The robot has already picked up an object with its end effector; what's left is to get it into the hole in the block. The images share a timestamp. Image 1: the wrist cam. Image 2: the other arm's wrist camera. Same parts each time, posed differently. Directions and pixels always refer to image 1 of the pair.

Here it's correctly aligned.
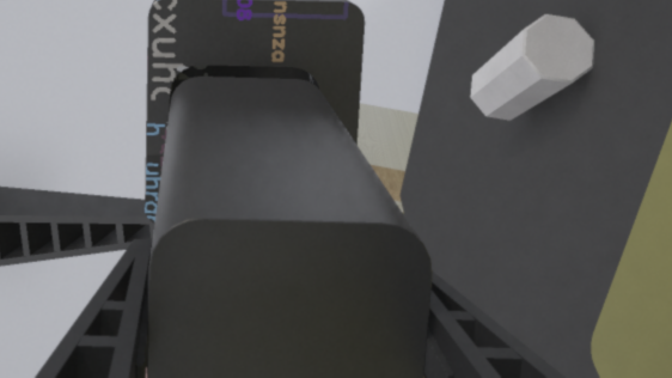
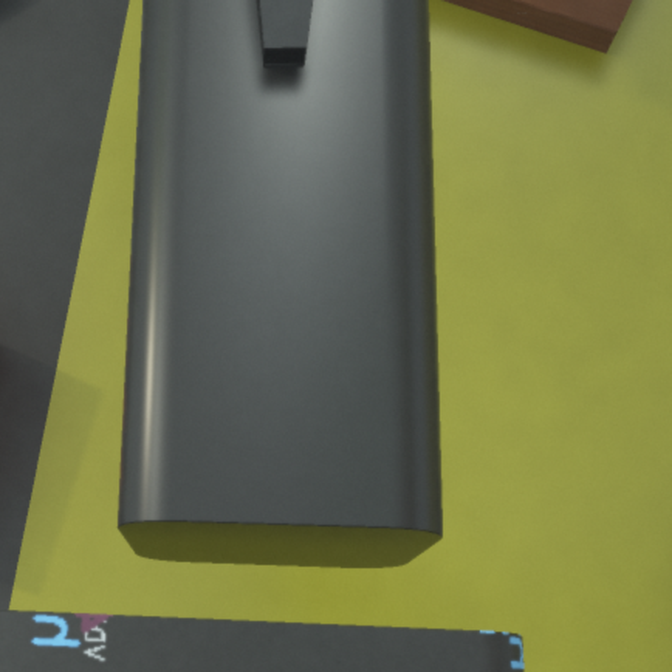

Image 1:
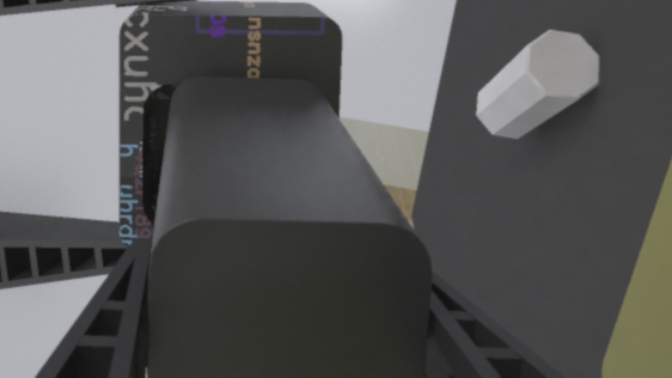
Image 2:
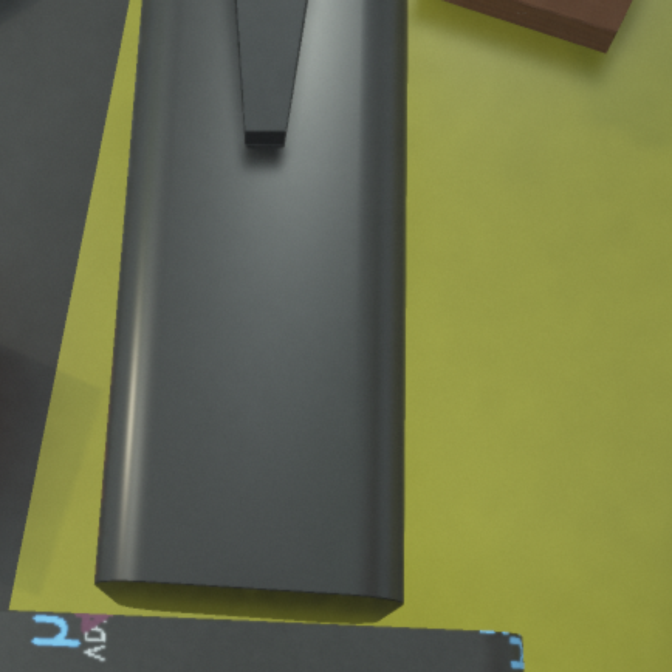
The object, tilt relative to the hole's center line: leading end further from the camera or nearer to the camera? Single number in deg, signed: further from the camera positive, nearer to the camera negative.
-2
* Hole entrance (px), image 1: (219, 159)
